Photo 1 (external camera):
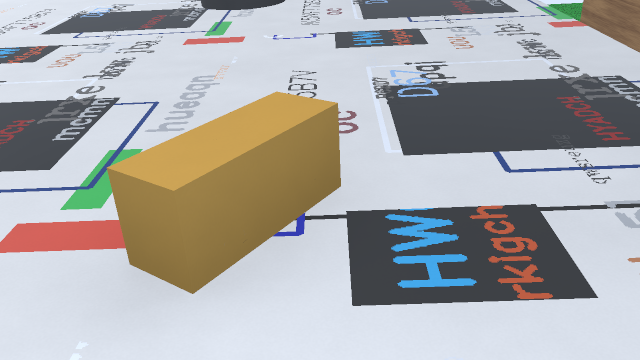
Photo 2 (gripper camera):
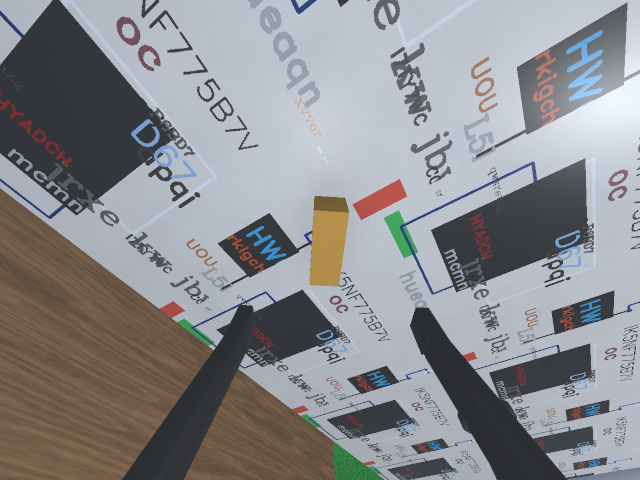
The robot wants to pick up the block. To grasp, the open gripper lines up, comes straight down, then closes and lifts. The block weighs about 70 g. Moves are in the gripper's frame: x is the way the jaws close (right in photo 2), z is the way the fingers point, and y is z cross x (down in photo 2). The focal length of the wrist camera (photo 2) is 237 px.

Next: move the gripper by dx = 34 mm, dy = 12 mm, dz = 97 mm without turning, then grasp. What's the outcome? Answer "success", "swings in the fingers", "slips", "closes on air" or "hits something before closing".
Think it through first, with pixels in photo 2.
Open fingertips: (317, 243) and (411, 244)
Their height above the table: 23 mm
Way in: a finger hits the block at (317, 256).
Answer: hits something before closing

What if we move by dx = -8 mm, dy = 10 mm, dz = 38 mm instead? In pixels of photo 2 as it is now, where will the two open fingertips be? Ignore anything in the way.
(257, 282) and (380, 284)

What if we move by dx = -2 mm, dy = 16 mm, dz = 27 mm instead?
(263, 300) and (390, 301)

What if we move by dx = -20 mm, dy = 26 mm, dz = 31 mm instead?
(240, 306) and (362, 308)

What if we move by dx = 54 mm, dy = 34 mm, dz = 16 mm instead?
(345, 332) and (471, 333)

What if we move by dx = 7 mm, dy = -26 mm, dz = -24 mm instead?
(251, 316) and (464, 318)

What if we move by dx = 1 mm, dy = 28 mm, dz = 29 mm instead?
(269, 311) and (391, 312)

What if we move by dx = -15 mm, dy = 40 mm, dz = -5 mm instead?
(235, 367) and (377, 368)

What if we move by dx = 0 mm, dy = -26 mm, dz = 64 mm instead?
(270, 221) and (390, 223)
